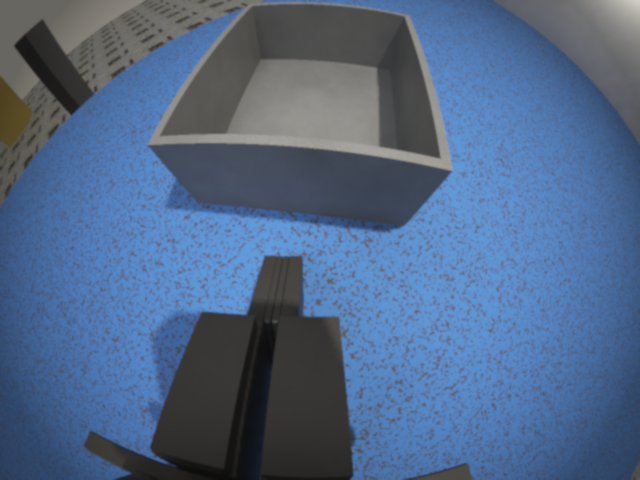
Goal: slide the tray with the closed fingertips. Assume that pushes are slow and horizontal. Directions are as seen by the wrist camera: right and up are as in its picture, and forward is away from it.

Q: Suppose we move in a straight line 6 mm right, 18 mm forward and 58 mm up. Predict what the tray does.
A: It slides along with almost no turn.
